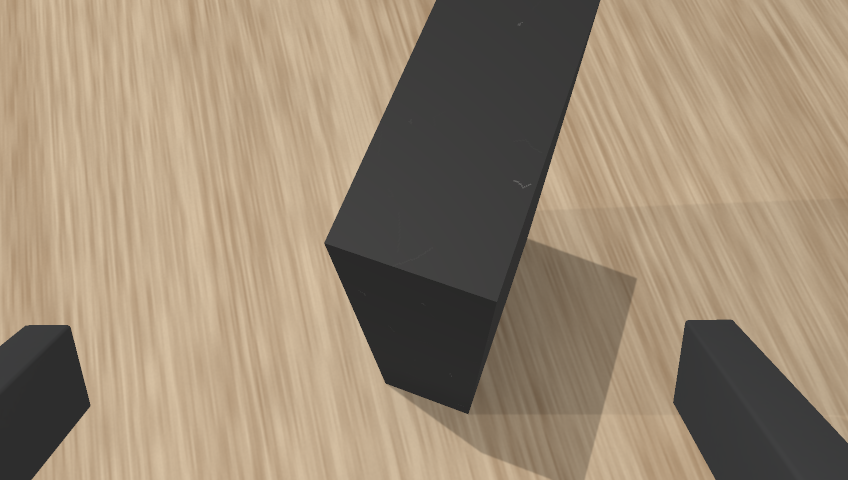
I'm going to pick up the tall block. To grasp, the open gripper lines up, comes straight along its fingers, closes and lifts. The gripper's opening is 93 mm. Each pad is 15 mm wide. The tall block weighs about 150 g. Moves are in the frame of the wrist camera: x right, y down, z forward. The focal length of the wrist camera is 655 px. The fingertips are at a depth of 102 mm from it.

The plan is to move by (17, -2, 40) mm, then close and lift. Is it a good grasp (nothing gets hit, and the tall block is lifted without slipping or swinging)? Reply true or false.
true
